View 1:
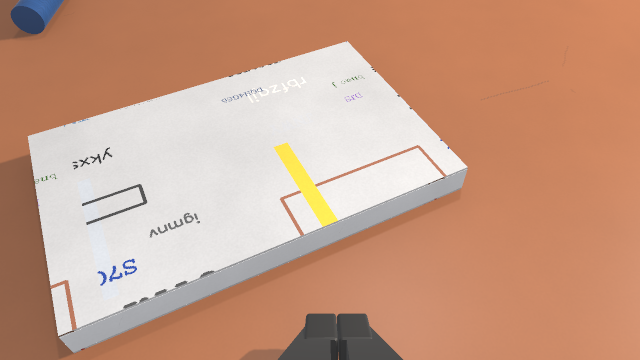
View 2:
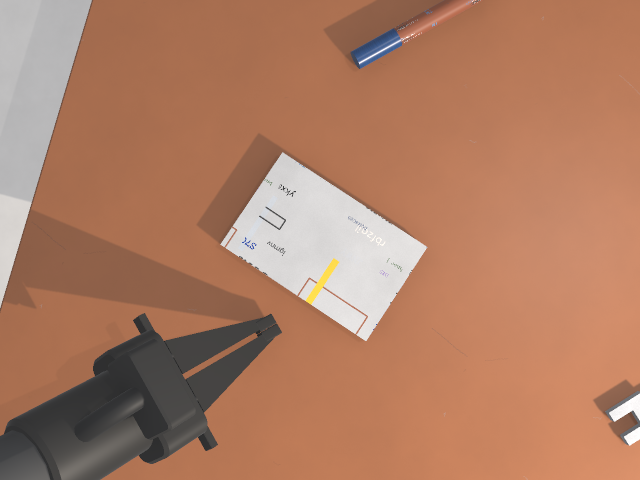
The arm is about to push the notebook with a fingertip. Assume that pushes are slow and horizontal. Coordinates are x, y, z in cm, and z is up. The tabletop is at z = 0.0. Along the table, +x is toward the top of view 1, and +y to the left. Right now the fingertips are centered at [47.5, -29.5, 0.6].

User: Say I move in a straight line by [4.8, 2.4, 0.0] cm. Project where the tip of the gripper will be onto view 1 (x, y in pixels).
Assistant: [265, 199]

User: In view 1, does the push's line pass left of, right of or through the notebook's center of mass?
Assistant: Through it

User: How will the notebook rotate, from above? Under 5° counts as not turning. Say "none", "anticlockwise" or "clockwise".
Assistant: none
